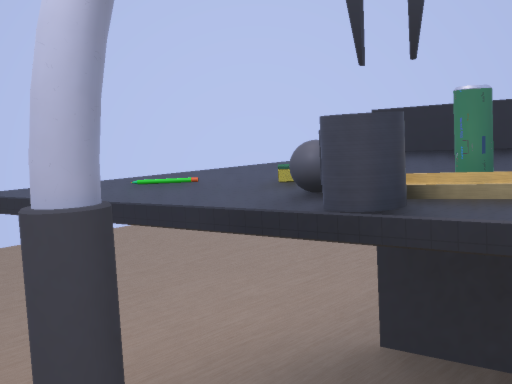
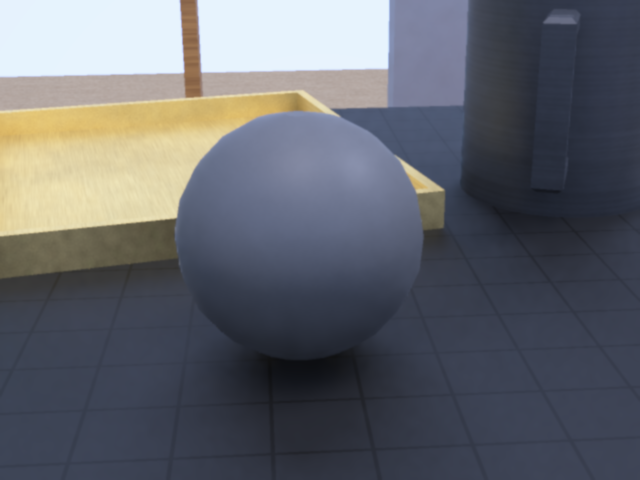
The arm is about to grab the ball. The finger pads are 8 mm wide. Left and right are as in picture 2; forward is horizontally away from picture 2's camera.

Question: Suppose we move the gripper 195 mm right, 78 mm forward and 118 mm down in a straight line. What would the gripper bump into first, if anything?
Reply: The mug
